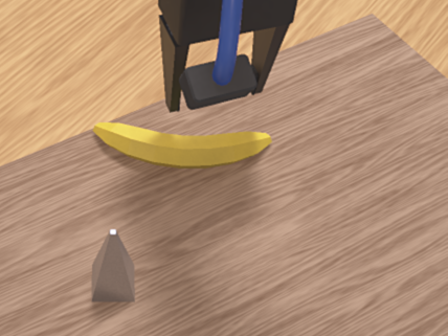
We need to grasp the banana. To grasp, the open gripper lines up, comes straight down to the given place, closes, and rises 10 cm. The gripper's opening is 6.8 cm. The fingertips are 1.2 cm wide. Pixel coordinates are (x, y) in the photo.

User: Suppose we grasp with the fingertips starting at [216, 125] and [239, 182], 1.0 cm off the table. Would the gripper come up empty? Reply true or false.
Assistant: false
